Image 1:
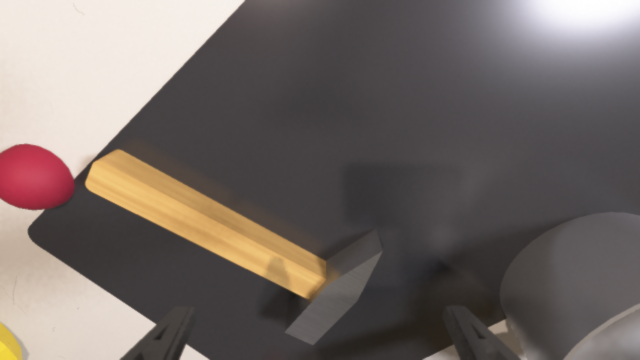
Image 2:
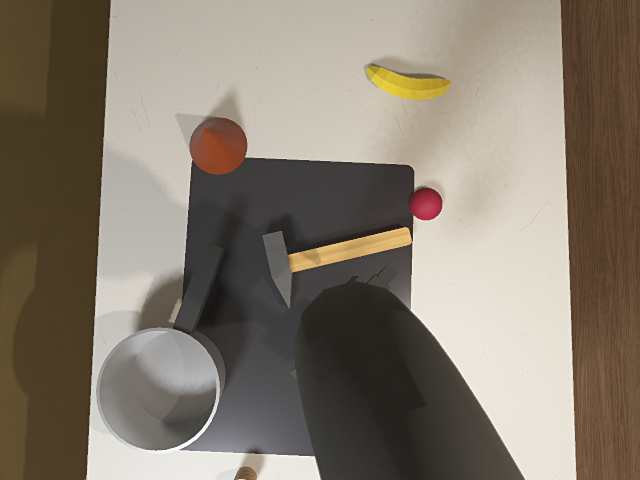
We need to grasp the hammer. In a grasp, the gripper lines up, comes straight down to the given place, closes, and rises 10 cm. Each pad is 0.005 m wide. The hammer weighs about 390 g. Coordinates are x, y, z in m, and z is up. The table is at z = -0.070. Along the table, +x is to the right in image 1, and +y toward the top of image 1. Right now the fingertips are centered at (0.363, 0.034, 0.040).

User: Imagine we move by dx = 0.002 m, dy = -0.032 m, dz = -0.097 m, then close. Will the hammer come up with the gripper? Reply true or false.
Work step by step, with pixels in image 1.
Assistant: Open fingertips: (263, 222) and (382, 222)
Their height above the table: 0.012 m
Way in: clear.
Between the pads: nothing. They close 0.010 m to the side of it.
Answer: false
